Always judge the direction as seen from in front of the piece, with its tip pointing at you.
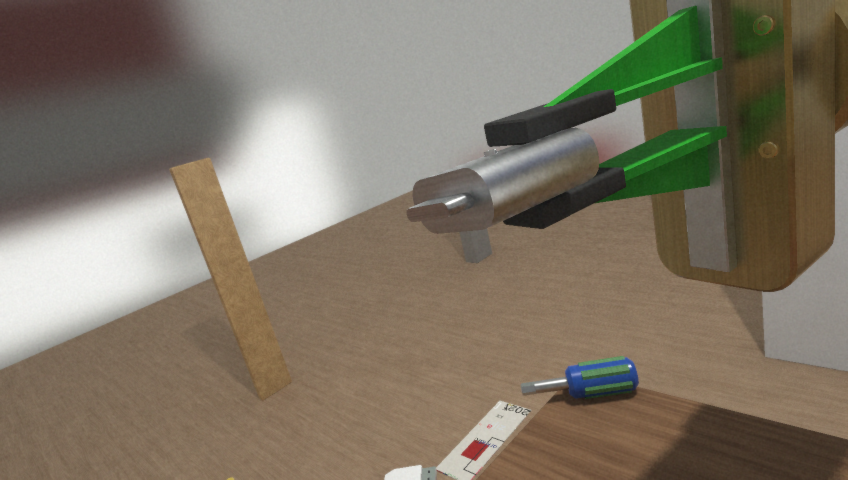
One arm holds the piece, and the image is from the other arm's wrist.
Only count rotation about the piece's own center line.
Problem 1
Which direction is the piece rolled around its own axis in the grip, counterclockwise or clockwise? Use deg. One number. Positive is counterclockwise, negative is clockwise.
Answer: +9
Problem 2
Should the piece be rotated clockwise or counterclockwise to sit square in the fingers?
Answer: Clockwise
